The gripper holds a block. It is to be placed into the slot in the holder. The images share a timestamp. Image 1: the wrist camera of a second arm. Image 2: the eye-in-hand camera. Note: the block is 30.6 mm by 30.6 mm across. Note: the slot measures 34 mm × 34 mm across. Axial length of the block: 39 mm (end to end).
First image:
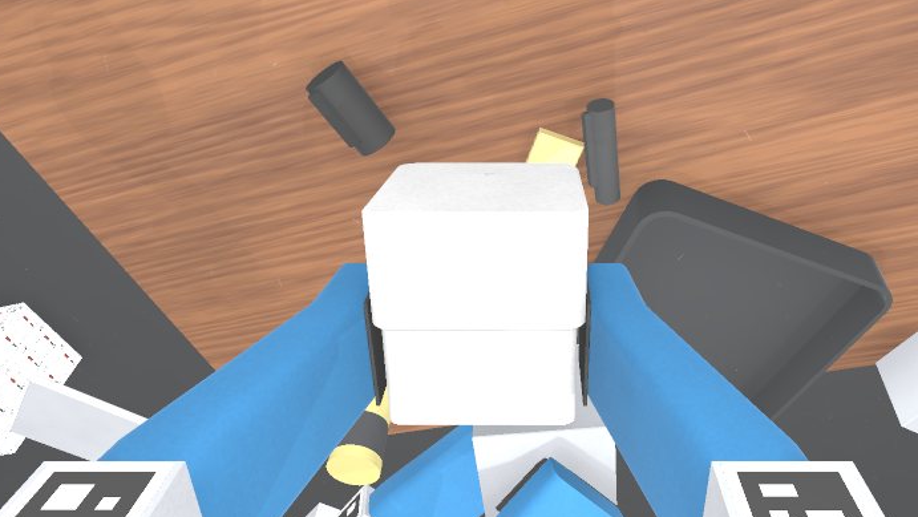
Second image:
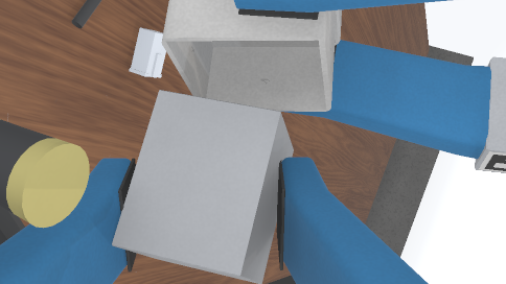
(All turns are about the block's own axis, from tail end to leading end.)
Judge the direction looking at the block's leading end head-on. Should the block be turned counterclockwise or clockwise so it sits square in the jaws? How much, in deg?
10 deg counterclockwise
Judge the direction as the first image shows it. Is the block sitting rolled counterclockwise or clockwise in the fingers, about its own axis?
Clockwise
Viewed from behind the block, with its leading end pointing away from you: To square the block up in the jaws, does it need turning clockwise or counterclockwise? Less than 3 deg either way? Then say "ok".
Clockwise
